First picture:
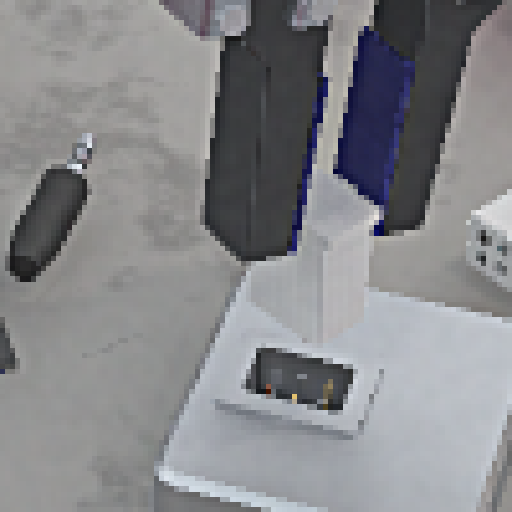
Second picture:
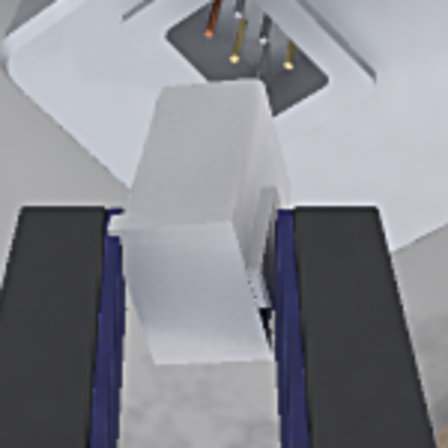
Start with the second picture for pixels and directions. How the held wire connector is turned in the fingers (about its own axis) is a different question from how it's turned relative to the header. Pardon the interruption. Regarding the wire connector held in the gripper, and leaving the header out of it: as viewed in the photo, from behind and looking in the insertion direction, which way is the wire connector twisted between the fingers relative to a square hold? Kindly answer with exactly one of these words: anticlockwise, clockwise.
anticlockwise
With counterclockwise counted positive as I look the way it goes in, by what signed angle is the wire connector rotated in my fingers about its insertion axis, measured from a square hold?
14°
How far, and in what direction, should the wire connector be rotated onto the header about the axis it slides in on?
29 degrees counterclockwise
